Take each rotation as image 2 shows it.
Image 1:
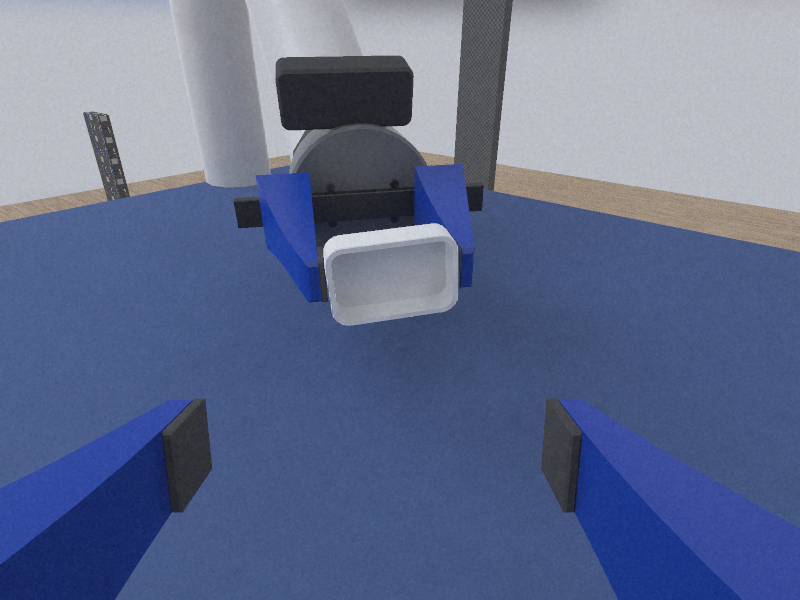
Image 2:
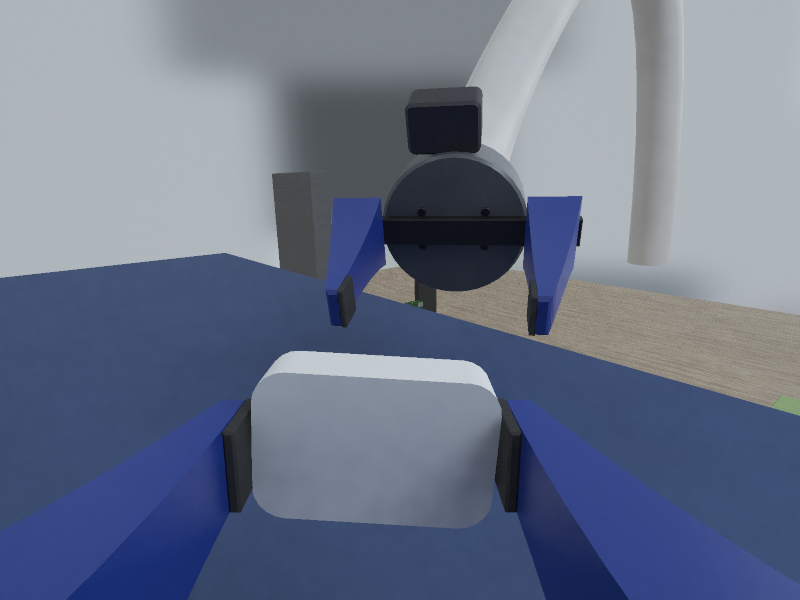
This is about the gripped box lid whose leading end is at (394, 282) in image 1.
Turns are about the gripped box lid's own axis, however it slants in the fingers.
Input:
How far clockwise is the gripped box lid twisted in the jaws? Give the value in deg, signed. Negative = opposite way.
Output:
3
